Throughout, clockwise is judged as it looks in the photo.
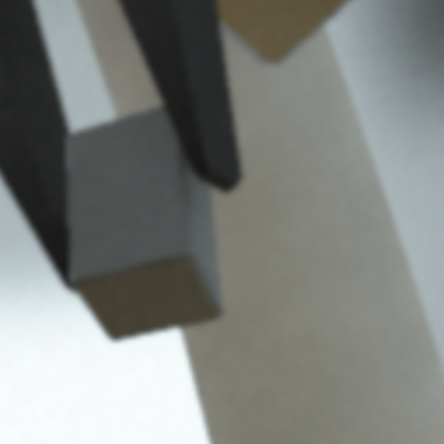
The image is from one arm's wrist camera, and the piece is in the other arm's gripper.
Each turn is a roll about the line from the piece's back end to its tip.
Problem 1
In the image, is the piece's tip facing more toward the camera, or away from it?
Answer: toward
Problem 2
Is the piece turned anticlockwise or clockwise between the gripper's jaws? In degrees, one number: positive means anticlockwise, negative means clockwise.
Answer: -27
